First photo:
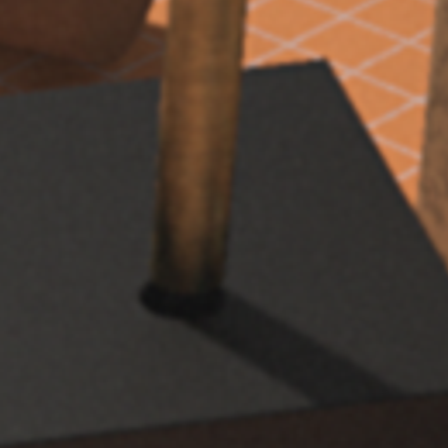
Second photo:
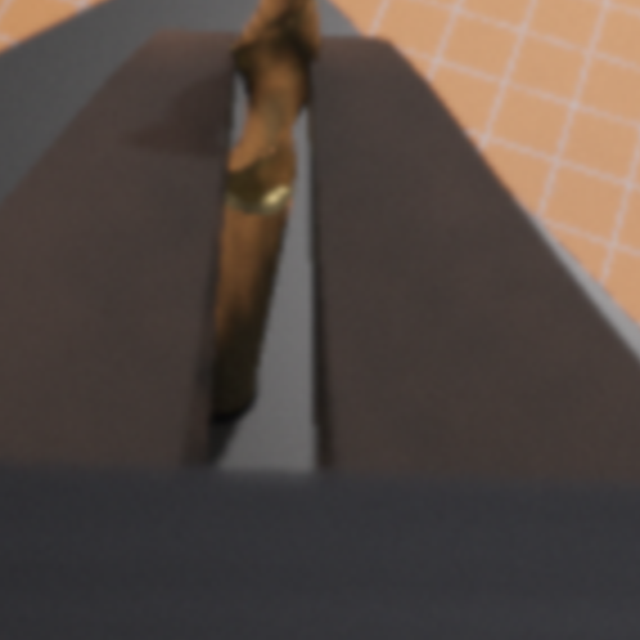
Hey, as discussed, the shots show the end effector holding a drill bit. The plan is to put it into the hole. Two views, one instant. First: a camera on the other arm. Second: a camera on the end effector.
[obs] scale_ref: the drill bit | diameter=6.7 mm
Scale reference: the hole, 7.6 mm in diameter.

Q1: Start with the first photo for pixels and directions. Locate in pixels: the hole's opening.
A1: [183, 295]
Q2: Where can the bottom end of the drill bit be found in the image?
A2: [187, 281]
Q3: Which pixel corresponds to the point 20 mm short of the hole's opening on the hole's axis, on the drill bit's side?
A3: [191, 97]
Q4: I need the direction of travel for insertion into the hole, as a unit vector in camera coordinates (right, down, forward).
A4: [0.08, 0.76, 0.65]
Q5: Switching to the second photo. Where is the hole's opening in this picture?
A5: [218, 387]
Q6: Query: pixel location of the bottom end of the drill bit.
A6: [222, 382]
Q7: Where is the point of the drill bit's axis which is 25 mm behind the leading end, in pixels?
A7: [242, 258]
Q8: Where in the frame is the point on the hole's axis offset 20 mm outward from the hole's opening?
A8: [224, 289]
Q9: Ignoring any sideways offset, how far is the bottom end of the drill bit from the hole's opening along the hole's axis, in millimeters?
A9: 1.4 mm
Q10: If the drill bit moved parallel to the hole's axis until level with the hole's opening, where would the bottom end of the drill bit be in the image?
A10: [222, 389]
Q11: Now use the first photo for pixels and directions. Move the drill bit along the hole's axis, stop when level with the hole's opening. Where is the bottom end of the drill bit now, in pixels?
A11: [186, 294]
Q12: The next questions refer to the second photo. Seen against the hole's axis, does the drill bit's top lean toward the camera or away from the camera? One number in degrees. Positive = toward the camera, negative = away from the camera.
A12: +1
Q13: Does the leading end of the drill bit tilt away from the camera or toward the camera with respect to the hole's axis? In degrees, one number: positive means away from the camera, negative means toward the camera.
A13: +1
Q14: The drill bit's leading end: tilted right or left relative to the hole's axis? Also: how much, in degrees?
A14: 2 degrees left
